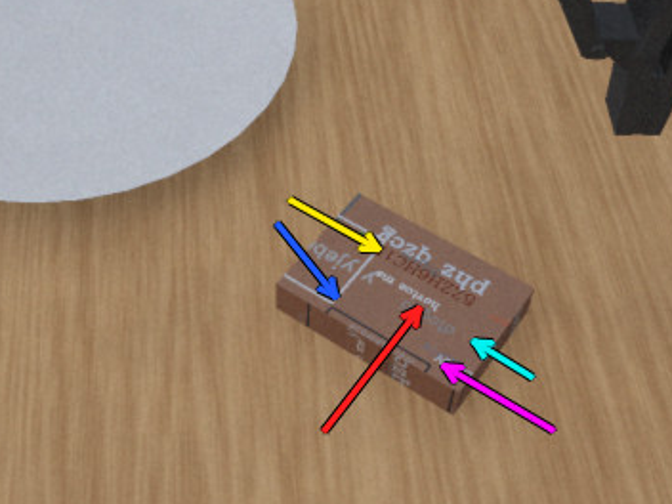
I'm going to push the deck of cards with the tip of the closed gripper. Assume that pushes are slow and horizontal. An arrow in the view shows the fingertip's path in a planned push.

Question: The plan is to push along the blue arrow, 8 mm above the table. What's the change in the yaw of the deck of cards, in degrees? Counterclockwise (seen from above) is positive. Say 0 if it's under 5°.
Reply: 20

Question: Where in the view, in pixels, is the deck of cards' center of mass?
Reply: [403, 298]
